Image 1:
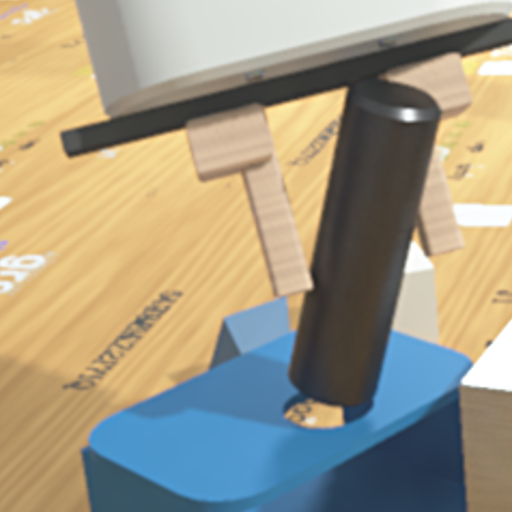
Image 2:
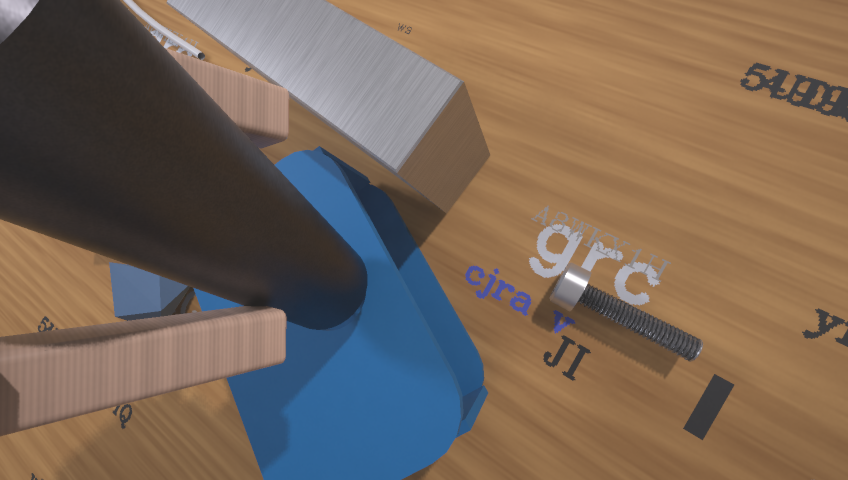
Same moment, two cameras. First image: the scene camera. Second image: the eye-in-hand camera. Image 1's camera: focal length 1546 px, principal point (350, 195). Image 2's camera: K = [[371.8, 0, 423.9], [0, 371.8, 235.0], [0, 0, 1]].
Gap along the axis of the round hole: 7.3 mm
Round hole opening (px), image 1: (328, 405)
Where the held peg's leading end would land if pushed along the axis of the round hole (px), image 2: (340, 286)
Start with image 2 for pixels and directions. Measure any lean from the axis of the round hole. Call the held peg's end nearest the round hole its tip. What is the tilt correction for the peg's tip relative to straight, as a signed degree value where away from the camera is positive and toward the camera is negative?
-8°
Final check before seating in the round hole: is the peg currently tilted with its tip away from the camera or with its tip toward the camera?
It is tilted with its tip 8° away from the camera.
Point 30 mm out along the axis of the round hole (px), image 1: (318, 304)
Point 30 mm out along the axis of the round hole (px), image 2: (257, 288)
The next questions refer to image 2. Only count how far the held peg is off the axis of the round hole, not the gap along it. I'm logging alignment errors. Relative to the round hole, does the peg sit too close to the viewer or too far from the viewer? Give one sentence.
It sits too close to the viewer.
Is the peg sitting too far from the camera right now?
No
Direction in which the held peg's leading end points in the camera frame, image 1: [-0.19, 0.90, 0.38]
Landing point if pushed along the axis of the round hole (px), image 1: (333, 411)
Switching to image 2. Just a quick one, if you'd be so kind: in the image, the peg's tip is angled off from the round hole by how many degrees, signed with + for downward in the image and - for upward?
+15°
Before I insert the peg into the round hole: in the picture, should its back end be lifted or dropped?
Dropped
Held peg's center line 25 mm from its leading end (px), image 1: (349, 305)
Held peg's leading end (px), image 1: (331, 387)
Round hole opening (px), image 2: (328, 288)
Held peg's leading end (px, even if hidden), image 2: (327, 286)
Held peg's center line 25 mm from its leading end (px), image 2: (282, 256)
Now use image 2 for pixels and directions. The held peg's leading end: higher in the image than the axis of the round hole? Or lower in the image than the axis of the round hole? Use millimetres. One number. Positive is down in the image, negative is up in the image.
-0.6
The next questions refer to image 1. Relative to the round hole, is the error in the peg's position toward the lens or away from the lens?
Toward the lens
